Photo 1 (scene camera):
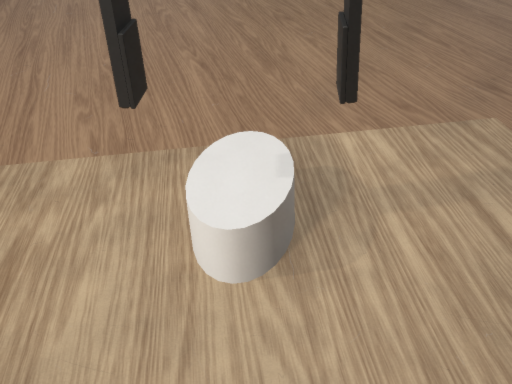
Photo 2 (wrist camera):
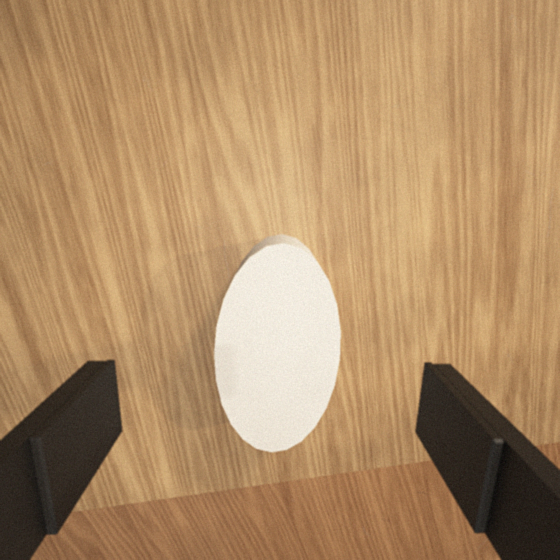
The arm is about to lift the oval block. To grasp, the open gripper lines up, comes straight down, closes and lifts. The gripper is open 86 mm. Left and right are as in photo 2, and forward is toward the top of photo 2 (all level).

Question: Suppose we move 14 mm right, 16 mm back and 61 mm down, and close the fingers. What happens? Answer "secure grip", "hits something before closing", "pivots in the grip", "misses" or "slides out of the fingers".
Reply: secure grip

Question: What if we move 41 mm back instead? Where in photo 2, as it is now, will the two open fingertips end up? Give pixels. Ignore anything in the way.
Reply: (134, 511) and (406, 510)

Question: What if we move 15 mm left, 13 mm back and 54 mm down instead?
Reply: (142, 353) and (335, 355)

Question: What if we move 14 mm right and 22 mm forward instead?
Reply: (162, 323) and (476, 327)
